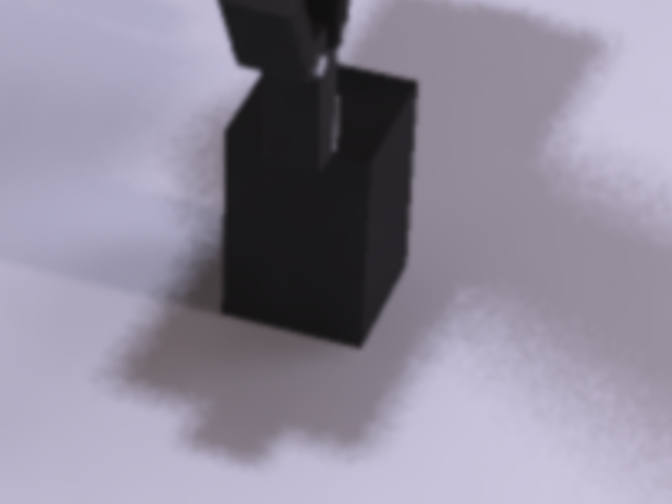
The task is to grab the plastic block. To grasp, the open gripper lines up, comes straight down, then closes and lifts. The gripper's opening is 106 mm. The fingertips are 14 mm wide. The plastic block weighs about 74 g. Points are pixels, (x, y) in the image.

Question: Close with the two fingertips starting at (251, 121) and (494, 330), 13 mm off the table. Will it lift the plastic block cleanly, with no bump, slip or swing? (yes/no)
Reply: no
